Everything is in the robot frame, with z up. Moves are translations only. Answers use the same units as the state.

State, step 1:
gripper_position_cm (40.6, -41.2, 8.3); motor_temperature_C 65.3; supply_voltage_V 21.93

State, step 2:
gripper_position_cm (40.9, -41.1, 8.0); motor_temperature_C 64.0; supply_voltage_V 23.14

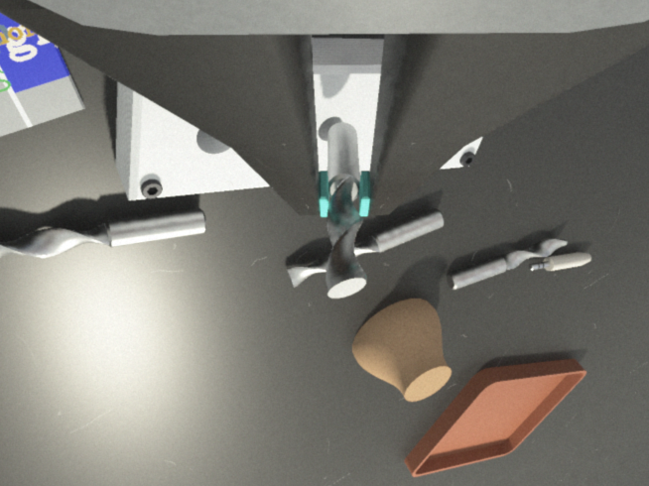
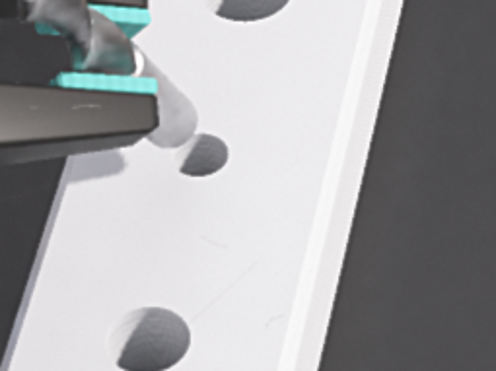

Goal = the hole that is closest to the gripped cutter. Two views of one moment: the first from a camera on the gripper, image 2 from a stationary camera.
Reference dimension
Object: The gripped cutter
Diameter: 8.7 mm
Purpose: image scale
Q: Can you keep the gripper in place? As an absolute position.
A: (40.9, -41.1, 8.0)
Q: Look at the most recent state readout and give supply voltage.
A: 23.14 V
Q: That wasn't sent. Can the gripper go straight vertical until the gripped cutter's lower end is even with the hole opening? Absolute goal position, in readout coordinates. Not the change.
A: (40.9, -41.1, 7.2)
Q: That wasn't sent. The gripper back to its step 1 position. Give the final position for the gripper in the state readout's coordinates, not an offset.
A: (40.6, -41.2, 8.3)
